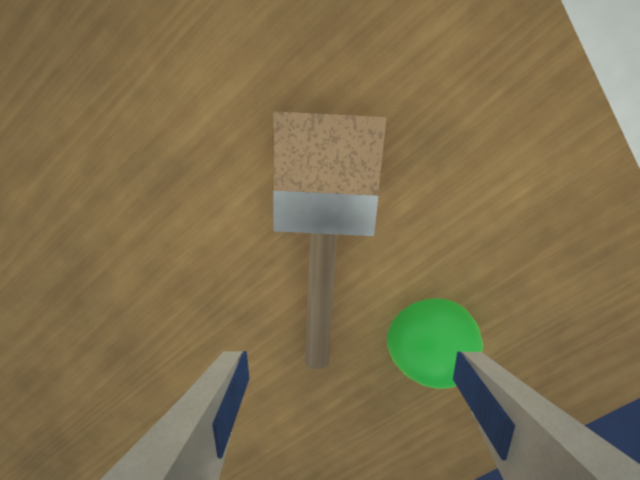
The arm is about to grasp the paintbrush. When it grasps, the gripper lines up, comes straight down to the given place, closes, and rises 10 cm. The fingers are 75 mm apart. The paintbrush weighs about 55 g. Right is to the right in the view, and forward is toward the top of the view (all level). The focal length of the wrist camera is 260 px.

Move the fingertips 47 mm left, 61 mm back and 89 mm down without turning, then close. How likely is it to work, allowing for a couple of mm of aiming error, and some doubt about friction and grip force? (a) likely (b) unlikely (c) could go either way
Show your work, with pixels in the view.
Open fingertips: (225, 344) and (324, 345)
Their height above the table: 8 mm
Way in: a finger hits the paintbrush at (324, 354).
Answer: b

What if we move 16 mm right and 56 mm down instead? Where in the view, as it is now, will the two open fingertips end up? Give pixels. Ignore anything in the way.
(303, 293) and (434, 292)

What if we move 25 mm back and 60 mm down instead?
(278, 326) and (400, 326)
